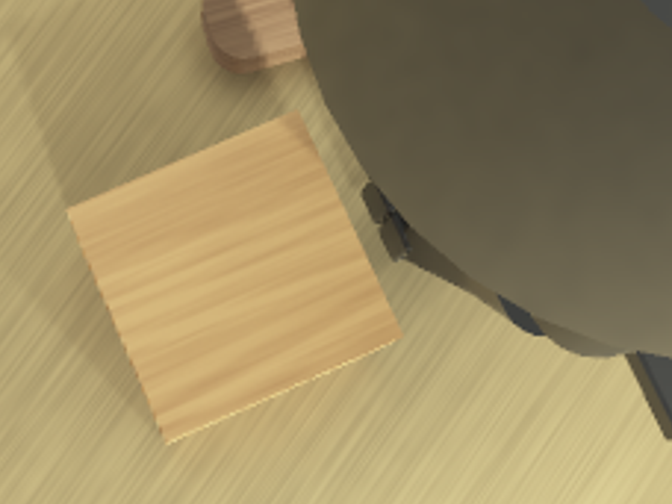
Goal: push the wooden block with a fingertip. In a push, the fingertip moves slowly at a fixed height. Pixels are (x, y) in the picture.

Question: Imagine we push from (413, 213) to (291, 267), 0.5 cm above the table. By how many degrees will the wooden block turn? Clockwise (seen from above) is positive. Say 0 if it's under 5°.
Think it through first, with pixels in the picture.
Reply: In the picture, it goes mostly left.
The center of mass is at (227, 287). Projected to the push's height, it's at (223, 297).
The push's line passes through the center of mass.
Pushing left, through the center of mass, slides it with almost no turn.
Answer: 0
